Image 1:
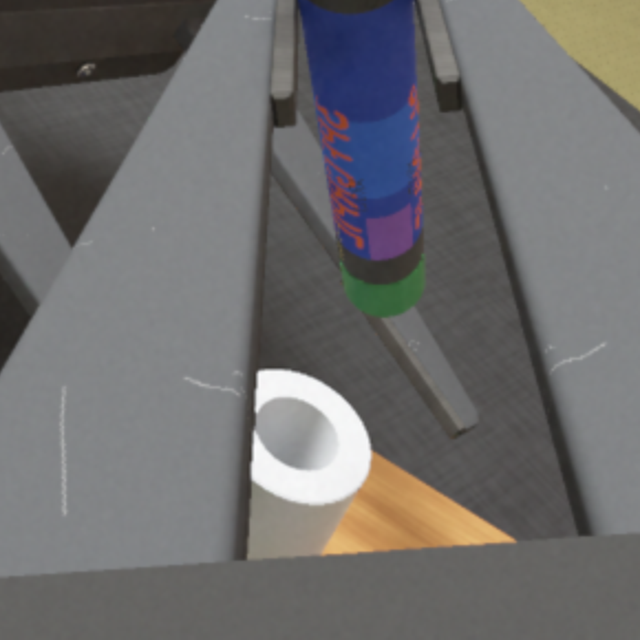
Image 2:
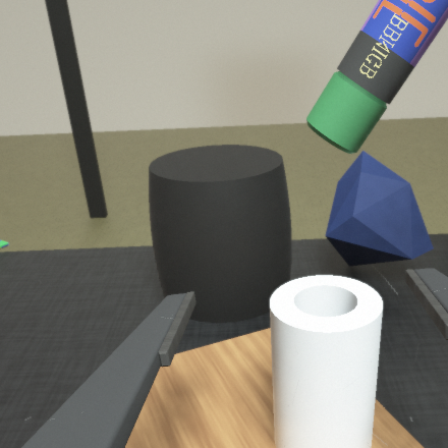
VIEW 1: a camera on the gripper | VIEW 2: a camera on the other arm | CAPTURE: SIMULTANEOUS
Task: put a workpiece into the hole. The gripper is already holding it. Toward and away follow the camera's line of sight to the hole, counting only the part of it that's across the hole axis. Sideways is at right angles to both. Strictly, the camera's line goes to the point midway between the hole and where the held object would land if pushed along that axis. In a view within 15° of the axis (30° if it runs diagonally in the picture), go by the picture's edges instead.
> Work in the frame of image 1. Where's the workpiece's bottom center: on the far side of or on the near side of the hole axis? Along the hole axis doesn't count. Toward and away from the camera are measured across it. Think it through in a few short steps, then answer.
Image 1: bottom at (384, 281), hole at (297, 432)
Image 2: bottom at (329, 138), hole at (325, 300)
Let g be the gap along the axis, d the offset away from image 1's camera, and s the offset to the right in image 1
s ≈ 1.3 mm
In image 1 it looks 30.2 mm out along the axis: 0.7 g + 0.71 d = 30.2
In image 2 it looks 39.0 mm out along the axis: 0.87 g - 0.27 d + 0.42 s = 39.0
Solving: g = 44.0 mm, d = -0.8 mm
=> Near side
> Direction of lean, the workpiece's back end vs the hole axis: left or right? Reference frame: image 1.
Left
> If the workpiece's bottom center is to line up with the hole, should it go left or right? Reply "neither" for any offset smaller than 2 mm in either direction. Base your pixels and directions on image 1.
neither
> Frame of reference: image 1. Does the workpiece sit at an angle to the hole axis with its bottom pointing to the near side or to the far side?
Far side
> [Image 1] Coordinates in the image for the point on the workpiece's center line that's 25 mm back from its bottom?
(377, 213)
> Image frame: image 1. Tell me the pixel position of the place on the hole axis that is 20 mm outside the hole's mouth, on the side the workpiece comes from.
(332, 364)
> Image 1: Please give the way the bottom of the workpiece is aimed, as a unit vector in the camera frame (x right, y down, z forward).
[0.12, 0.62, 0.78]
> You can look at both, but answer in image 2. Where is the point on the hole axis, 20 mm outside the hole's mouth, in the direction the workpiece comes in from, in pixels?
(327, 233)
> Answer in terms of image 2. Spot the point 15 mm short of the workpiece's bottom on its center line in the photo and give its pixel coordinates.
(366, 81)
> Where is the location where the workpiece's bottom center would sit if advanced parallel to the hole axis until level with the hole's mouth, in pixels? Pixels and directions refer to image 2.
(326, 297)
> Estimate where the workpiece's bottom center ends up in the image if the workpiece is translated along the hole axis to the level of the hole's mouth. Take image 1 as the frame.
(301, 439)
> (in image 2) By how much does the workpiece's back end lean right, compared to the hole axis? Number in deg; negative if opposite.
33
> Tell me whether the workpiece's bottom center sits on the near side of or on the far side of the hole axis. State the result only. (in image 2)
Far side
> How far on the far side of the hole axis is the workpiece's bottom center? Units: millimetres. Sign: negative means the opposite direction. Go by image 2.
1.6
